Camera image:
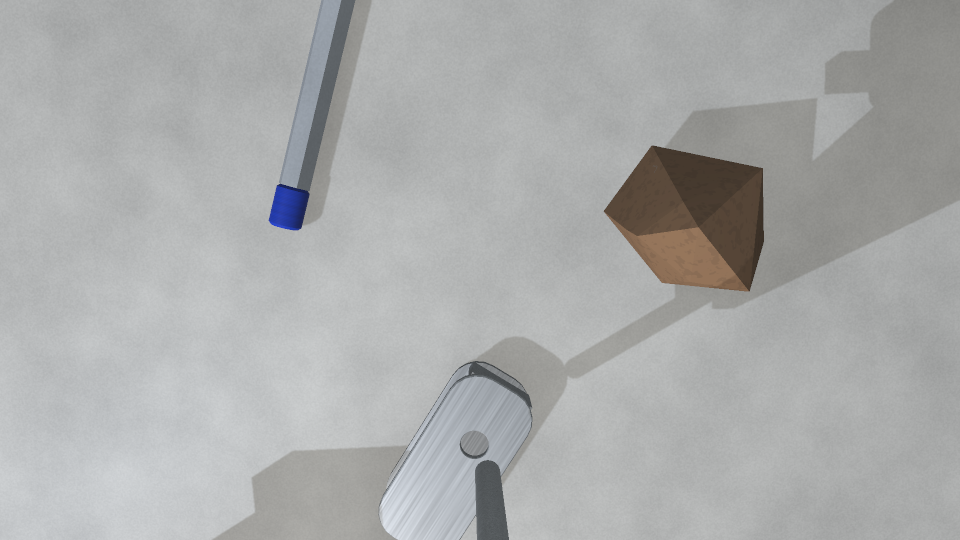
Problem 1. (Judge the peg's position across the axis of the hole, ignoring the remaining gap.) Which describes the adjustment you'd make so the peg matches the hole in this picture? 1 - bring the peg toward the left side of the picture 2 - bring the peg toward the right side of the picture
1

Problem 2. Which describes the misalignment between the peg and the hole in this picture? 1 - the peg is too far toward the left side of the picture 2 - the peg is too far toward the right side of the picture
2

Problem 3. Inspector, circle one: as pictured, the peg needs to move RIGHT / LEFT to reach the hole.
Left

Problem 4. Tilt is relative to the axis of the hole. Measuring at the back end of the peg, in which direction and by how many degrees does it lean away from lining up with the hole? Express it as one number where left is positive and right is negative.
-2°

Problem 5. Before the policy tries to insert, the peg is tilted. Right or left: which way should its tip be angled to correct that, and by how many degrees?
Right, 2 degrees

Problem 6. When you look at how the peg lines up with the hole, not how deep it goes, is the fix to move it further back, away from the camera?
Yes

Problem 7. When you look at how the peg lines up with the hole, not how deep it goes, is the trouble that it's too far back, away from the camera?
No

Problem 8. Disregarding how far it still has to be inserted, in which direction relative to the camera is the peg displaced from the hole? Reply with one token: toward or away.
toward
